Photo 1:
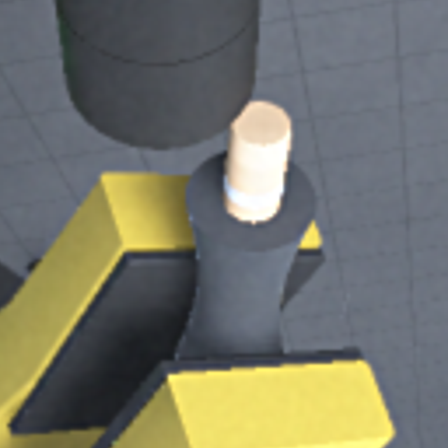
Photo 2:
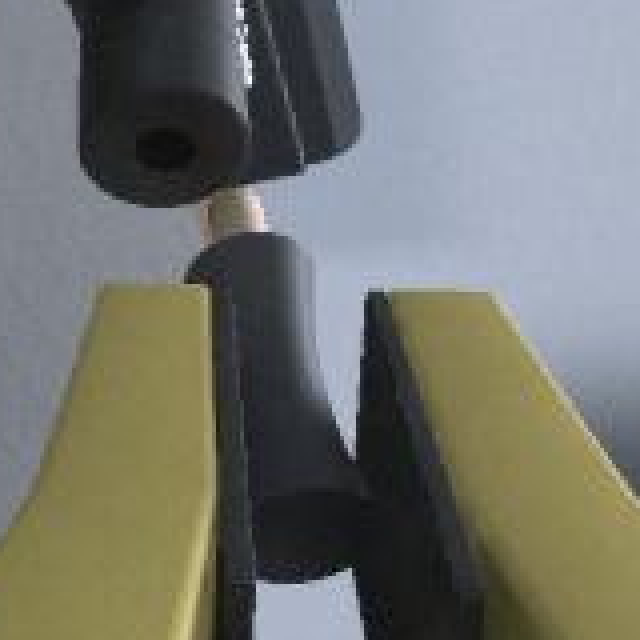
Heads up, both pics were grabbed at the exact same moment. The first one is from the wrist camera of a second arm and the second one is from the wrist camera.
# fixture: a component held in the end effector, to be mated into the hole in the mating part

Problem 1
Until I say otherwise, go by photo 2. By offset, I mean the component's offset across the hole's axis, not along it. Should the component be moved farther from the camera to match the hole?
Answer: No

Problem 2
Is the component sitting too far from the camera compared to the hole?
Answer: Yes

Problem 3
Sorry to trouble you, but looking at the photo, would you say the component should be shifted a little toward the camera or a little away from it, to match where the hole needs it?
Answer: toward

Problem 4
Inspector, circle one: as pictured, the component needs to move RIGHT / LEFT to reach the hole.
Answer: Left

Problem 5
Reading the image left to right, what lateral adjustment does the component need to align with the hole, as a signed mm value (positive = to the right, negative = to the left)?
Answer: -5.0 mm

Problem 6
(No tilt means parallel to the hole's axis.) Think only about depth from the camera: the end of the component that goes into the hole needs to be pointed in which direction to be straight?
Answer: Toward the camera

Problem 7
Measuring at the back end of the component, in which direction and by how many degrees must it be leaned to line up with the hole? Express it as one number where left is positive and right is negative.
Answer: +5°

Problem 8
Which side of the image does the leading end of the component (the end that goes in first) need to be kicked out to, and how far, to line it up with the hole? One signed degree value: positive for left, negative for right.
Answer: -5°
